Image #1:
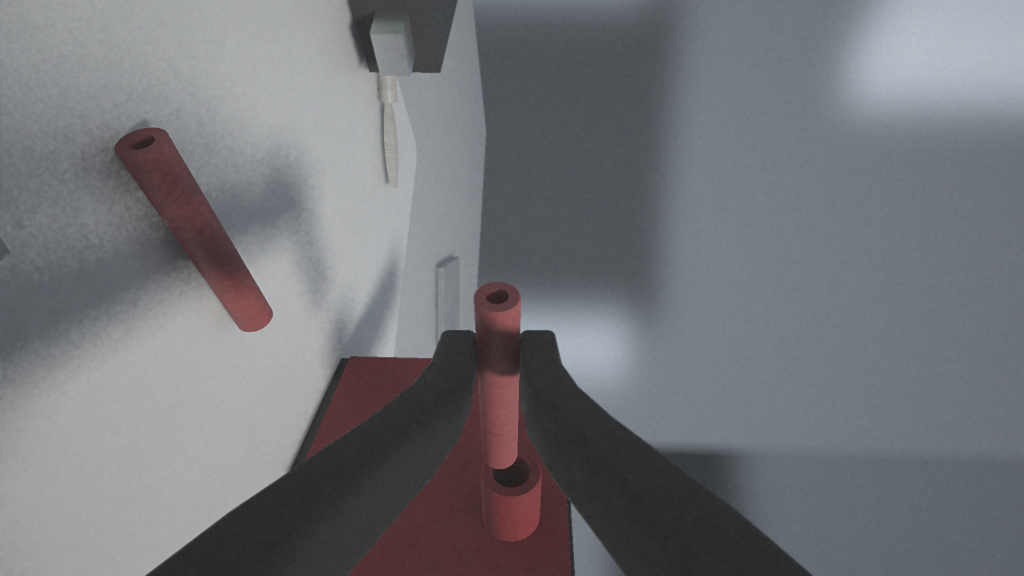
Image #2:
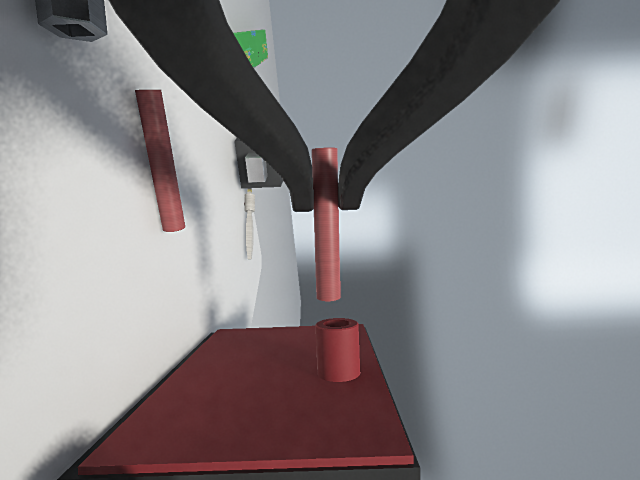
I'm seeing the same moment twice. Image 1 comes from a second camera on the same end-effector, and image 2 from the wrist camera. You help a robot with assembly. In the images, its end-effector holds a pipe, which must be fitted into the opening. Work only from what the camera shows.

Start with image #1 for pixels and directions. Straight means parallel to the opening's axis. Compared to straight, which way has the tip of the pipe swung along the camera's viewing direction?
Away from the camera
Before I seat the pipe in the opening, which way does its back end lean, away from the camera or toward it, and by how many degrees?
Toward the camera, by 8 degrees.
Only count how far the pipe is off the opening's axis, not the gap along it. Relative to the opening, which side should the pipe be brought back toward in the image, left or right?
Right
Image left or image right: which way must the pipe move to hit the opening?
Image right
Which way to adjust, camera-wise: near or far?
Far.
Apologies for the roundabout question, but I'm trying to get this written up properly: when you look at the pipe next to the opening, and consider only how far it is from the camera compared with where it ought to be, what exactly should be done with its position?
Move it farther from the camera
